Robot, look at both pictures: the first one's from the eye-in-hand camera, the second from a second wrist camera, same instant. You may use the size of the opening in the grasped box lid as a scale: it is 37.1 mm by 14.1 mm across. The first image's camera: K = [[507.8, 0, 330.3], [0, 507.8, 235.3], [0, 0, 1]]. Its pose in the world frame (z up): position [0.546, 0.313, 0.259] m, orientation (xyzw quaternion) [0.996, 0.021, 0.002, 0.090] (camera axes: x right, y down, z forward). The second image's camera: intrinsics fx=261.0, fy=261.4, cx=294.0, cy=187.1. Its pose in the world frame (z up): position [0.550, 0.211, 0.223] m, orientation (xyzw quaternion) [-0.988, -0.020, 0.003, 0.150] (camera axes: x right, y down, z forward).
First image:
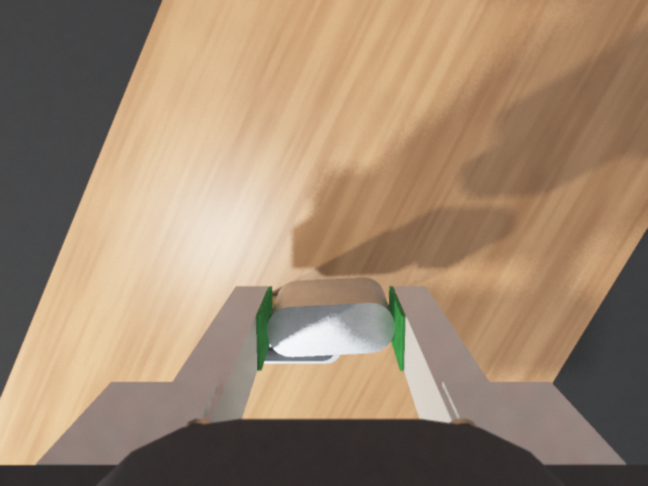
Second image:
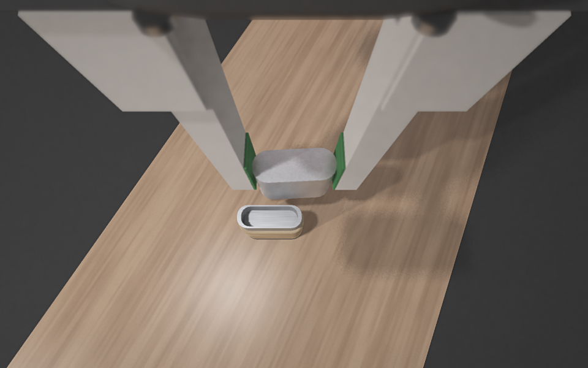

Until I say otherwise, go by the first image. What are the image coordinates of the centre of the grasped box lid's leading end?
(330,300)

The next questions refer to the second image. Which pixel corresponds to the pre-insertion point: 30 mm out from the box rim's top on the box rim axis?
(263,203)

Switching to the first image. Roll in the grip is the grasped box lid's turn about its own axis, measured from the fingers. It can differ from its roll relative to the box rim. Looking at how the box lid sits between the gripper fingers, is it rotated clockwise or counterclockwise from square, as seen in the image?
Counterclockwise

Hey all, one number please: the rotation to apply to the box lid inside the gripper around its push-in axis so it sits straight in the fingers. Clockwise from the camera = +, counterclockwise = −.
3°

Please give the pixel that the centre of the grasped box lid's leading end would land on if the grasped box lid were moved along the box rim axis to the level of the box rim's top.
(330,300)

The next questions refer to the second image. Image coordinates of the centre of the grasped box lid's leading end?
(294,184)

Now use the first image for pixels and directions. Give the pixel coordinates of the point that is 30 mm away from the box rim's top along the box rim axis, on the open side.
(286,384)

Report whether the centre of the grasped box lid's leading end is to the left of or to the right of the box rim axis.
right

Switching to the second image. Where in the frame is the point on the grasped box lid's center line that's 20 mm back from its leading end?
(294,172)

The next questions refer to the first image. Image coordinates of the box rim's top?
(293,347)

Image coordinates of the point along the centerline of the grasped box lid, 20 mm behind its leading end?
(330,318)

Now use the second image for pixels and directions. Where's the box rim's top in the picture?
(269,216)

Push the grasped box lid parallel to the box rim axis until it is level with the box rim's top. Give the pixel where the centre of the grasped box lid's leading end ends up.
(294,184)

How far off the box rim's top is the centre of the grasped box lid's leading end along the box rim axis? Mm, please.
0.1 mm

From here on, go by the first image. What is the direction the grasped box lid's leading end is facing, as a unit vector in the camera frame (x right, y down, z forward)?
[0.00, -0.18, 0.98]

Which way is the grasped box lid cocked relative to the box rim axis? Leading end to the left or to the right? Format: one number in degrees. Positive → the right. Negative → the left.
0

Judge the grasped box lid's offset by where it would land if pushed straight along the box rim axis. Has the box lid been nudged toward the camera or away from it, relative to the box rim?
Toward it

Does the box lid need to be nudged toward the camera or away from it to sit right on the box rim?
Away from it

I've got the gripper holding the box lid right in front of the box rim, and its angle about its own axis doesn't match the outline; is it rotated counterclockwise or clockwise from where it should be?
It's rotated 3° counterclockwise from where it should be.

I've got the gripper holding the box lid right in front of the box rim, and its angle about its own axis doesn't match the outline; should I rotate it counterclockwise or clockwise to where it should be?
Rotate it 3° clockwise.

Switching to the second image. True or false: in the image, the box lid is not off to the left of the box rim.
True

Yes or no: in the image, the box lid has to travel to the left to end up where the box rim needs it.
Yes
